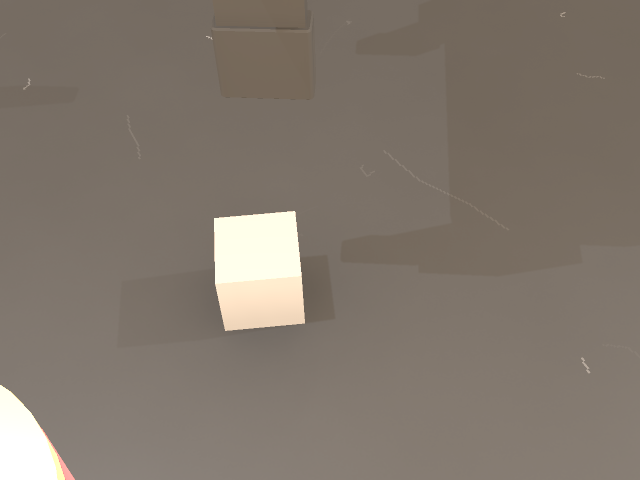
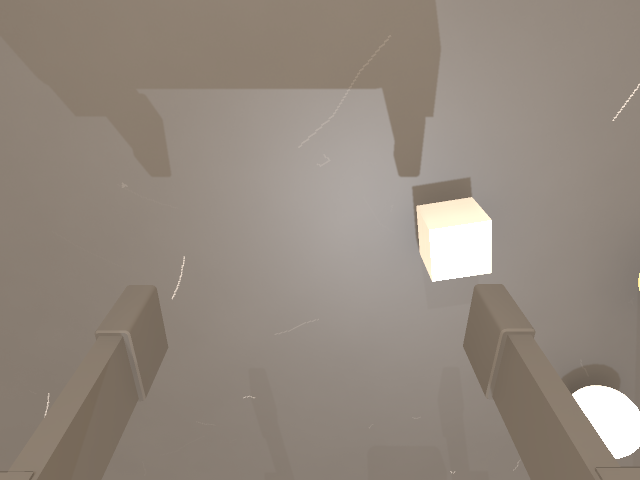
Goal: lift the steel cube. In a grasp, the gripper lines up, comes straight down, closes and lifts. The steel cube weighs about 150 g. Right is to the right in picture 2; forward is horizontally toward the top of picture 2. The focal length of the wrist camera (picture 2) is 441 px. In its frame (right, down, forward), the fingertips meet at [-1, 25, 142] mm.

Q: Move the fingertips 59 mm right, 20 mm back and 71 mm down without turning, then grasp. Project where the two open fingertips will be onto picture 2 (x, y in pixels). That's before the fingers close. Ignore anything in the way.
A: [336, 261] and [537, 260]

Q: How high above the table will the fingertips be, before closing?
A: 13 mm

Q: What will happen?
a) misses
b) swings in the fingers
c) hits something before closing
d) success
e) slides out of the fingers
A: d

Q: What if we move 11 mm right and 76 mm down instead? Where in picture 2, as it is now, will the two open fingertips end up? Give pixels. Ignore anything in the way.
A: [235, 219] and [440, 219]
